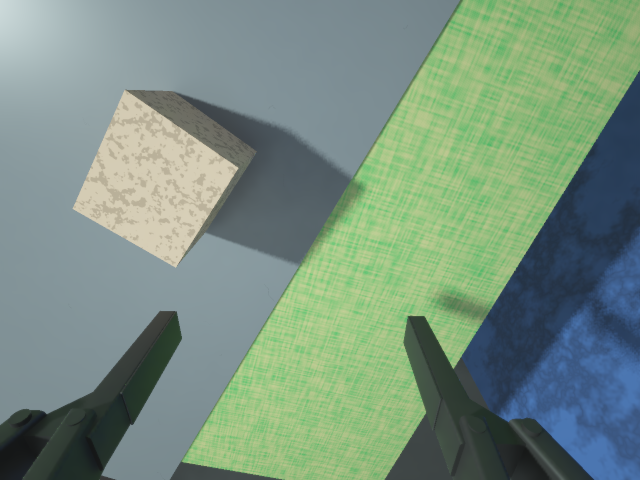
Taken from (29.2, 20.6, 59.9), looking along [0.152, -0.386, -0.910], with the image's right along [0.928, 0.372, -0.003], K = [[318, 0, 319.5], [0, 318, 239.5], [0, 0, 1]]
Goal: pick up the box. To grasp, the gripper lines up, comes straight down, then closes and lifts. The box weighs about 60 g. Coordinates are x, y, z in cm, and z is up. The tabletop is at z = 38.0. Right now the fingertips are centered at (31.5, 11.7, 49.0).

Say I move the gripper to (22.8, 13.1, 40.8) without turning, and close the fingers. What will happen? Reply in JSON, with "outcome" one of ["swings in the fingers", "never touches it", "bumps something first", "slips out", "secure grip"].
{"outcome": "secure grip"}
